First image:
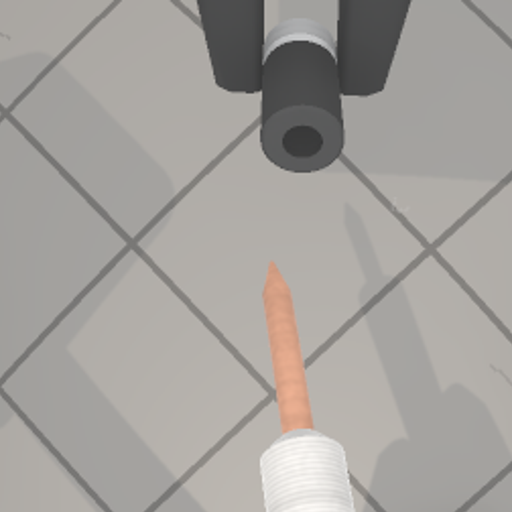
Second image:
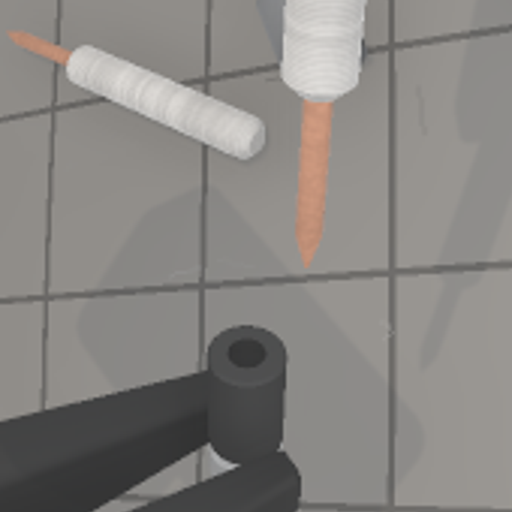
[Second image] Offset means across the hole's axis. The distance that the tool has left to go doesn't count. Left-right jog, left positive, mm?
6 mm
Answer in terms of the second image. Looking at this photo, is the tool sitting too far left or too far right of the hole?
It's sitting too far right.
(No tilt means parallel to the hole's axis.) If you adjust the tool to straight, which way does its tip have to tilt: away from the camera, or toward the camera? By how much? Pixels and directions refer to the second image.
Away from the camera, 9 degrees
